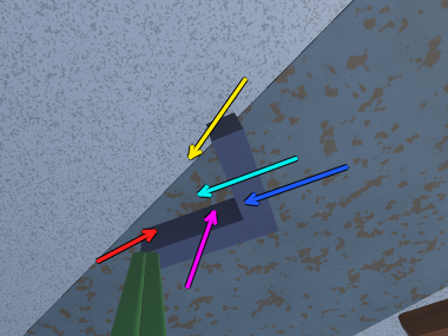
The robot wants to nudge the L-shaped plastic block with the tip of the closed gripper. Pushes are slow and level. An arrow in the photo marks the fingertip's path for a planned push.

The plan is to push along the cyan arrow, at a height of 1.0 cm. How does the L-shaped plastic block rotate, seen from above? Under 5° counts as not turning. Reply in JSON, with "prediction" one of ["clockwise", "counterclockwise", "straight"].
{"prediction": "counterclockwise"}

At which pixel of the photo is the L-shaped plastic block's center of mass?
(217, 207)

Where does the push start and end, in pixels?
From (296, 158) to (199, 194)
